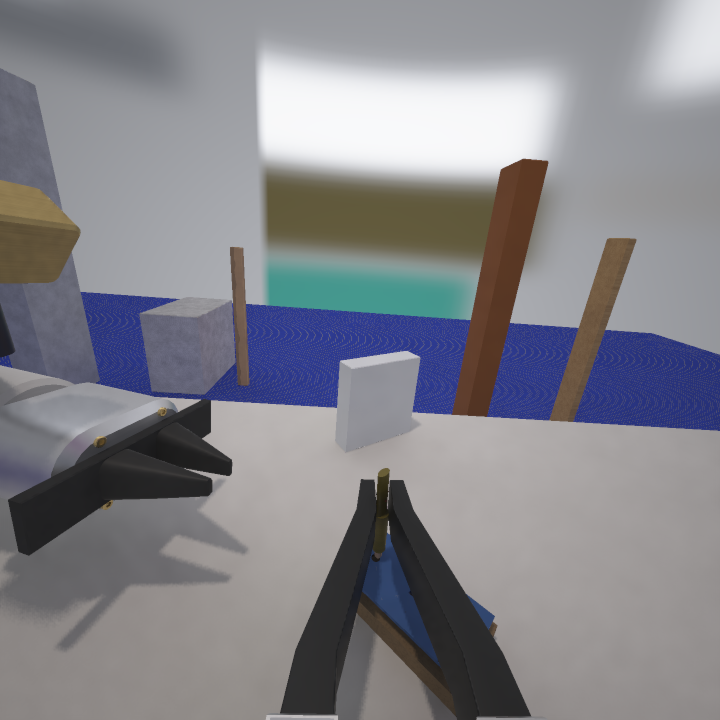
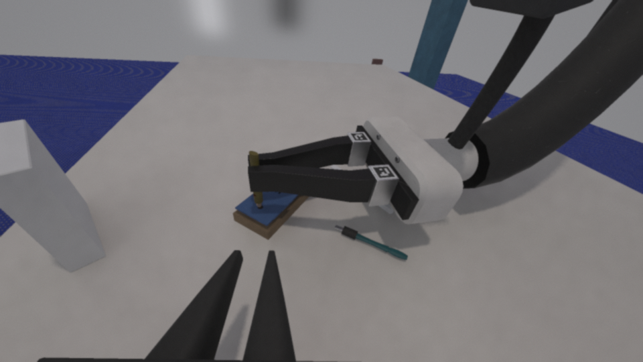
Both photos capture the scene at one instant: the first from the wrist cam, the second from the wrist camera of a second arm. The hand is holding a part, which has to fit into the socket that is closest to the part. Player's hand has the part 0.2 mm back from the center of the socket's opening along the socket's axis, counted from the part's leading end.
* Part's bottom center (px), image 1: (377, 556)
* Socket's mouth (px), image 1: (375, 557)
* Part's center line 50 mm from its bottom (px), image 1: (383, 479)
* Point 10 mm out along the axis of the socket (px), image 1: (377, 543)
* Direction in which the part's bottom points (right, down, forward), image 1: [-0.03, 0.94, 0.34]
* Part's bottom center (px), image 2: (259, 206)
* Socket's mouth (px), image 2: (260, 207)
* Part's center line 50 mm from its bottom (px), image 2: (254, 157)
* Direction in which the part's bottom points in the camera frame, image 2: [-0.09, 0.76, 0.65]
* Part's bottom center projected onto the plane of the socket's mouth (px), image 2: (259, 206)
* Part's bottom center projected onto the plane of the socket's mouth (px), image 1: (377, 556)
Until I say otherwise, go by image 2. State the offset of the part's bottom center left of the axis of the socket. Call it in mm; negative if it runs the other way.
0.7
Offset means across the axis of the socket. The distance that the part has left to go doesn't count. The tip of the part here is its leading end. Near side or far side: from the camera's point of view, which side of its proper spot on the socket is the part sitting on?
Far side
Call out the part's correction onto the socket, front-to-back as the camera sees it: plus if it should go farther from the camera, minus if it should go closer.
-1.2 mm
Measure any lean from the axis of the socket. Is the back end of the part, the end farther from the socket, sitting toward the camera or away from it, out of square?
Toward the camera
